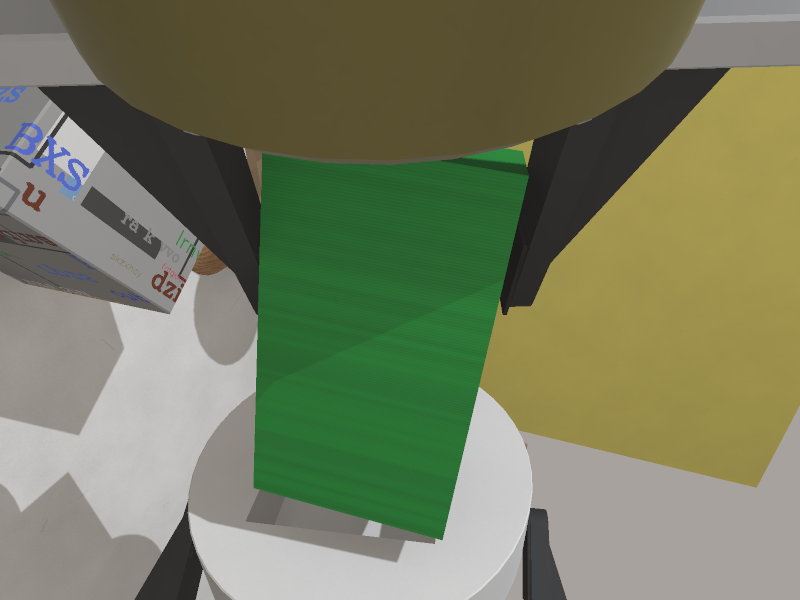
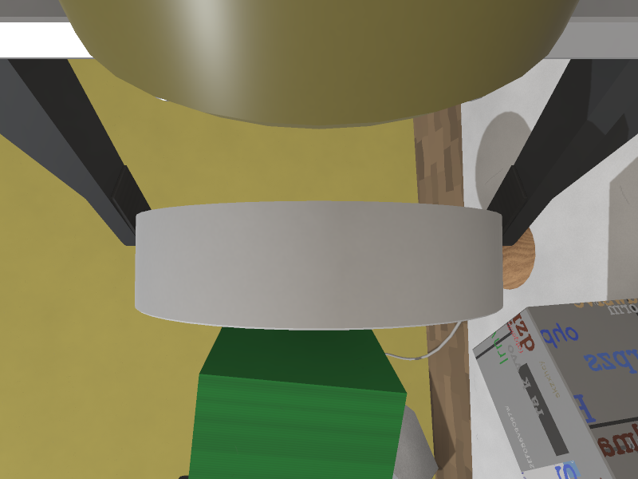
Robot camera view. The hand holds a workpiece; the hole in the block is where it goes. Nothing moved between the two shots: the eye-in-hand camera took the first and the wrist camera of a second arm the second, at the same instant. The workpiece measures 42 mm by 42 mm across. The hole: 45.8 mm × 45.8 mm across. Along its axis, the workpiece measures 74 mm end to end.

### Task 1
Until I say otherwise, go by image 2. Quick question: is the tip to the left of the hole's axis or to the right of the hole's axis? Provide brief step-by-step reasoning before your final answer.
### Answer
Tip at (302, 342), hole at (323, 297)
Gap along the axis ≈ 10.6 mm
Pushed straight in, it lands at (302, 300)
Its miss has a component of 20.8 px to the left
Scale that way ≈ 3.81 px/mm
Offset = 20.8 / 3.81 = 5.5 mm
Final answer: Left
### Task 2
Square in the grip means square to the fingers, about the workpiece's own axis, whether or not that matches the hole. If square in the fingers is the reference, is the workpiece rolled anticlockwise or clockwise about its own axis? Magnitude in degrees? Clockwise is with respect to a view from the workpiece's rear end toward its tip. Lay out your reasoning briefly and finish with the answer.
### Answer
Across its tip, its midline runs from (218, 333) to (383, 350)
Square in the fingers, that would run from (224, 327) to (385, 358)
So it's rolled about 13° clockwise
Final answer: 13° clockwise
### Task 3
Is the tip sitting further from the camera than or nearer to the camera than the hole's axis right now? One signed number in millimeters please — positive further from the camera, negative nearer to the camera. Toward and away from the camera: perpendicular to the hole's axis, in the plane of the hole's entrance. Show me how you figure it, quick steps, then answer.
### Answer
Image 2: tip at (302, 342), hole at (323, 297)
Image 1: tip at (370, 450), hole at (358, 456)
Let g be the gap along the axis, d the offset away from image 2's camera, and s the offset to the right in image 2
s ≈ -5.5 mm
In image 2 it looks 11.3 mm out along the axis: 0.99 g - 0.11 d = 11.3
In image 1 it looks 1.1 mm out along the axis: 0.66 g + 0.72 d + 0.22 s = 1.1
Solving: g = 10.7 mm, d = -6.6 mm
Final answer: -6.6
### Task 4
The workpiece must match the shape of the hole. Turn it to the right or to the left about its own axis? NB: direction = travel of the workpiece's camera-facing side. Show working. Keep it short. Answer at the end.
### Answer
Across its tip, its midline runs from (218, 333) to (383, 350)
Matched to the hole, that would run from (220, 331) to (384, 353)
So it's rolled about 5° to the right
Final answer: Left
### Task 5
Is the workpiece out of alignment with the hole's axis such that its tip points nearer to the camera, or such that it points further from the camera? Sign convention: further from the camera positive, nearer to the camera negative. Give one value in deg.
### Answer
-9
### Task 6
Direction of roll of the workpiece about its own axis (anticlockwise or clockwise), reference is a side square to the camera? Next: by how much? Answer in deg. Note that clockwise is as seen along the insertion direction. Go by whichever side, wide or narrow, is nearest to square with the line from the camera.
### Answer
5° clockwise
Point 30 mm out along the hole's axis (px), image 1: (350, 370)
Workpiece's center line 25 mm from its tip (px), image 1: (383, 364)
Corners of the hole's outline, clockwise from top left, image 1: (302, 393), (446, 405), (435, 544), (245, 521)
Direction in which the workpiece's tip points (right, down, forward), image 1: [-0.14, 0.91, 0.39]
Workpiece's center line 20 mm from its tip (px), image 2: (292, 415)
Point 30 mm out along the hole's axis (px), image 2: (323, 409)
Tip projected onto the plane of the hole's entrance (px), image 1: (372, 478)
